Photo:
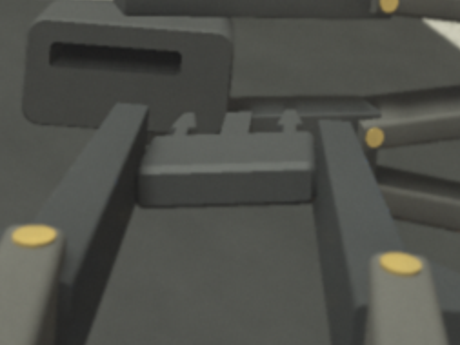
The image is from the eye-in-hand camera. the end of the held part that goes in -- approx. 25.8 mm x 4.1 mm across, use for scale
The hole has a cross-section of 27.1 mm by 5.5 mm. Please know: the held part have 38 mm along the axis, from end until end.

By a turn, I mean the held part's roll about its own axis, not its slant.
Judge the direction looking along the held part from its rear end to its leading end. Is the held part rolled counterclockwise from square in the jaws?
yes
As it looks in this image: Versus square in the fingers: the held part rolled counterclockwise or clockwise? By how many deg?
counterclockwise, 7°
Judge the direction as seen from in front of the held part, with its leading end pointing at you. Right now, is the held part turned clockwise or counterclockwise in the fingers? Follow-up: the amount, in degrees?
clockwise, 7°
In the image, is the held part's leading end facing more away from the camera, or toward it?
away
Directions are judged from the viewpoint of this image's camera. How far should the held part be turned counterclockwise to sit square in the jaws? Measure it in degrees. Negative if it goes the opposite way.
-7
